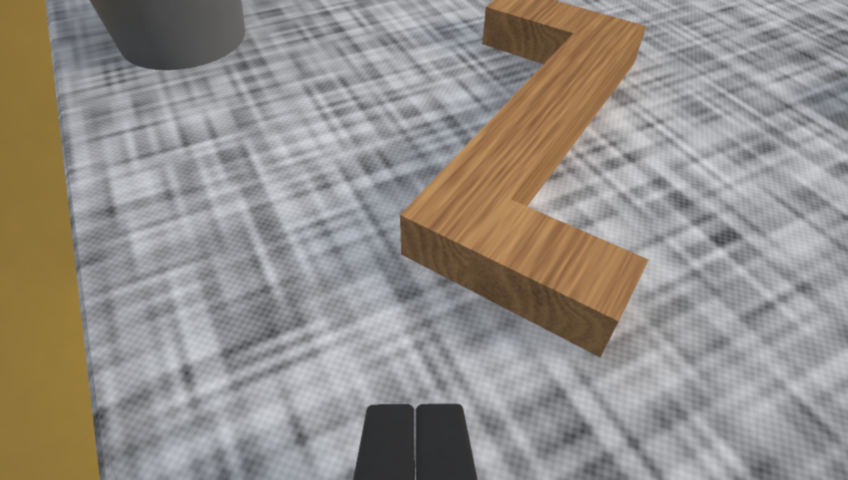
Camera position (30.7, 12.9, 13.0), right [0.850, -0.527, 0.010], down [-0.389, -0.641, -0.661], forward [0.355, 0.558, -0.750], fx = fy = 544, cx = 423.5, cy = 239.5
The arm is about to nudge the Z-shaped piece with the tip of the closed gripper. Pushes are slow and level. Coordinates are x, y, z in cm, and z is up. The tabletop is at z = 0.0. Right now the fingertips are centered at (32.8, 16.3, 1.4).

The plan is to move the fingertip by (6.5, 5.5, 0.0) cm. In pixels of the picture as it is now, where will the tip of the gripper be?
(501, 195)

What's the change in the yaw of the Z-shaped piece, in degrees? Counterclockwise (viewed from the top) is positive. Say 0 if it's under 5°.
0

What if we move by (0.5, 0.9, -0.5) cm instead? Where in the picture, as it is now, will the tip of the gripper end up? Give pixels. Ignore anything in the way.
(415, 426)
